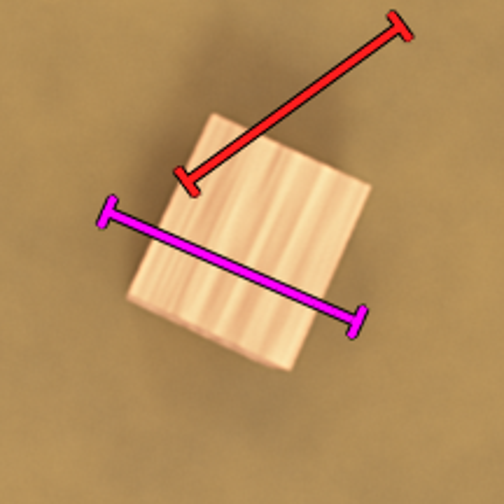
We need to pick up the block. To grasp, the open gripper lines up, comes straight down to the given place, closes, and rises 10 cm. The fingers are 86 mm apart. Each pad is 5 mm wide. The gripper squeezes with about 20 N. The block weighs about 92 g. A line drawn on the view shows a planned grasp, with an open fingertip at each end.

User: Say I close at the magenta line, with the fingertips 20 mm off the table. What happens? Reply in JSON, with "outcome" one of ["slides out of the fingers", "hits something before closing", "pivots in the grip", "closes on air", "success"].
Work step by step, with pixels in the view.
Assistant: Open fingertips: (107, 211) and (357, 322)
Way in: clear.
The fingers overlap it by 30 mm from their tips.
Width at the pads: 51 mm
Once gripped, the pads press on it head-on.
Weight: about 92 g
Center of mass: (241, 245), 7 mm horizontally from the middle of where it's gripped
The pads can hold that.
Answer: {"outcome": "success"}
